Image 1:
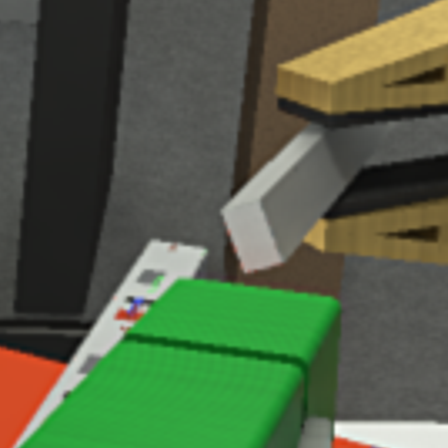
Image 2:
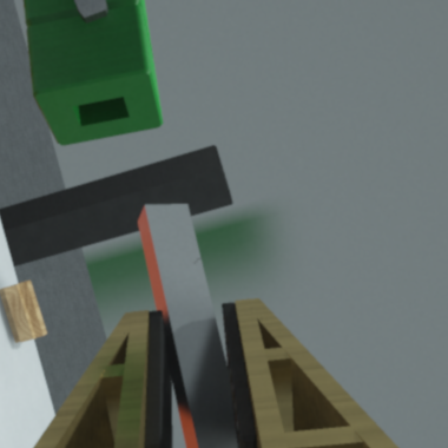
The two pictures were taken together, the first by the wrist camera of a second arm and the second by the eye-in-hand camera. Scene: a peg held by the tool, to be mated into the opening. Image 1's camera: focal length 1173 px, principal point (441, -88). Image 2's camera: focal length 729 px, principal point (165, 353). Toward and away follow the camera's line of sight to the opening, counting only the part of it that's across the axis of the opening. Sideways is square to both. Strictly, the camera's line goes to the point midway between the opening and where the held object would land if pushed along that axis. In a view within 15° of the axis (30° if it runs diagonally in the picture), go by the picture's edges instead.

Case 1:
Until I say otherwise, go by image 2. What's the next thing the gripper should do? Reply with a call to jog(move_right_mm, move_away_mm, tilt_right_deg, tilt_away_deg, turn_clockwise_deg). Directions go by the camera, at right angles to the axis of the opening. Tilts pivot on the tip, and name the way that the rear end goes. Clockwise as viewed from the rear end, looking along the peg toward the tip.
jog(-7.5, -4.9, -4, 5, -24)
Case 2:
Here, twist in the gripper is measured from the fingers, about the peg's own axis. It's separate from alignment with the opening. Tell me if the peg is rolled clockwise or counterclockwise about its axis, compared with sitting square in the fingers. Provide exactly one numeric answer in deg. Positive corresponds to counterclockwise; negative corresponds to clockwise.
-21
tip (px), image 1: (251, 237)
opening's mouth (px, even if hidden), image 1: (251, 383)
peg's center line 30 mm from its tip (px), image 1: (339, 141)
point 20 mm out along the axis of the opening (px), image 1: (307, 295)
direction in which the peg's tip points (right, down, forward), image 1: [-0.23, 0.15, -0.96]
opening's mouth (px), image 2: (101, 111)
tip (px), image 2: (162, 212)
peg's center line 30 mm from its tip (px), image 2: (201, 384)
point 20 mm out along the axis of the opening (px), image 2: (115, 224)
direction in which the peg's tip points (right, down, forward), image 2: [-0.20, -0.92, 0.34]
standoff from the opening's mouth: 17 mm
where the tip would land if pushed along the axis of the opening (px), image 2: (149, 122)
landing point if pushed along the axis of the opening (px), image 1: (197, 301)
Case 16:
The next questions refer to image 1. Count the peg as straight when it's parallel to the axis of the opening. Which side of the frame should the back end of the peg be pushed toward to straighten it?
Left
